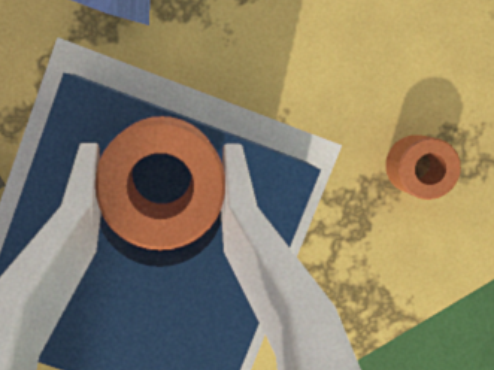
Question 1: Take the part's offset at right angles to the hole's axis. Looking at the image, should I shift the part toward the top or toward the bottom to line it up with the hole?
Shift it toward the bottom of the image.
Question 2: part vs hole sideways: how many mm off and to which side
0.8 mm, right
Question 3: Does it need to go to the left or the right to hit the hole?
left
